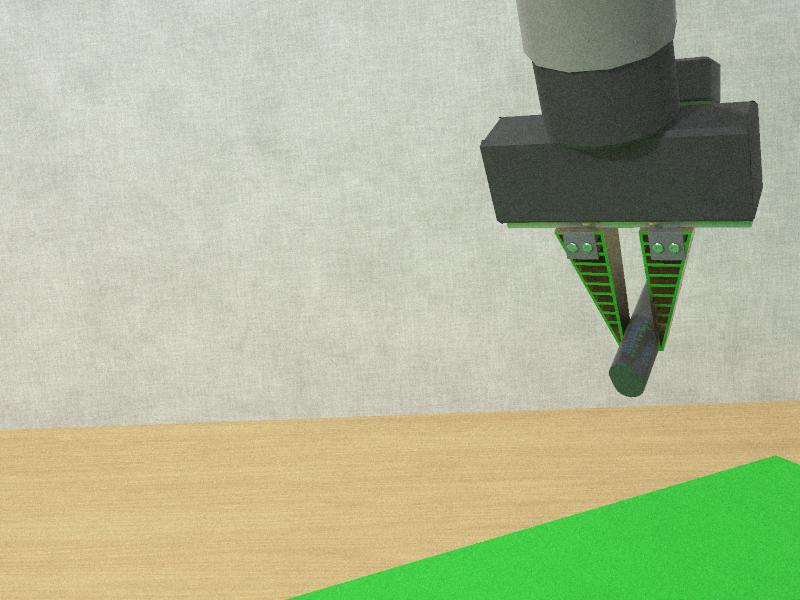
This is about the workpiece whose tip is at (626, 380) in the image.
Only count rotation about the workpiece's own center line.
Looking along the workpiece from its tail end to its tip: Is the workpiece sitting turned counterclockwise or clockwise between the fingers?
Clockwise
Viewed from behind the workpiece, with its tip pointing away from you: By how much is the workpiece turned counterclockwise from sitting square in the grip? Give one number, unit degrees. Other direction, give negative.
-16.7
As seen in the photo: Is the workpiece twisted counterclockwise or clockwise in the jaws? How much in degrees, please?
Counterclockwise, 16.7 degrees
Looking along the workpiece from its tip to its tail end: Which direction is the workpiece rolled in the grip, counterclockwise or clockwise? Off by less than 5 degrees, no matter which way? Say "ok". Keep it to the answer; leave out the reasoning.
Counterclockwise
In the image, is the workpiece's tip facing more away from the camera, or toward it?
Toward
